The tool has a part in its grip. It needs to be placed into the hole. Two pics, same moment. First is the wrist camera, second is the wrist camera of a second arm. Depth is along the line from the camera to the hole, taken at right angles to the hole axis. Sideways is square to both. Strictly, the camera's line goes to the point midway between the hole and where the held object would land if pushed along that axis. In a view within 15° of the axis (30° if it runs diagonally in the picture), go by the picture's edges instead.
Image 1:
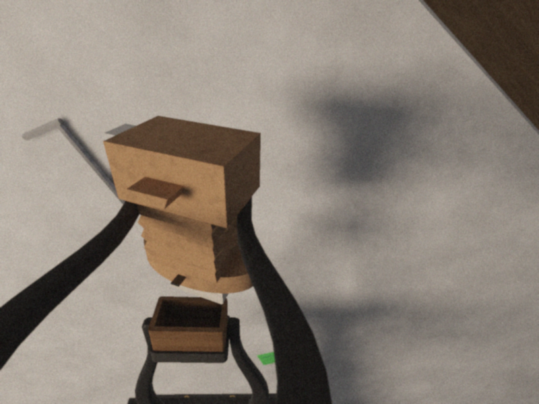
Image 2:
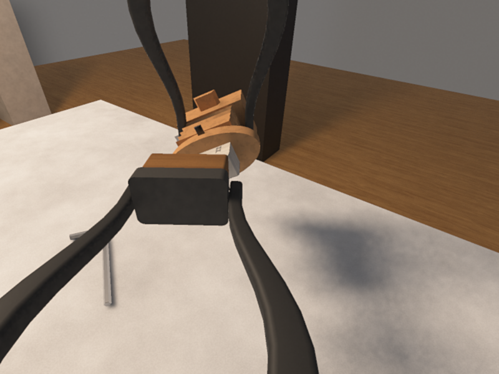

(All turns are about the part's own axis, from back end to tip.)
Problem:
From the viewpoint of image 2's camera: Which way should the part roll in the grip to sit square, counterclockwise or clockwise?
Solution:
clockwise
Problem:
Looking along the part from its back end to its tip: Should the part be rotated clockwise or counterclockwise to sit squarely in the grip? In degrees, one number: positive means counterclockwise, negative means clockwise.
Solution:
22
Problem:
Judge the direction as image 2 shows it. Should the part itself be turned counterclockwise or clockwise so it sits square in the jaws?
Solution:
clockwise
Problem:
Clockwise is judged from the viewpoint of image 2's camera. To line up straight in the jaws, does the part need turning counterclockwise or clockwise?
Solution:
clockwise
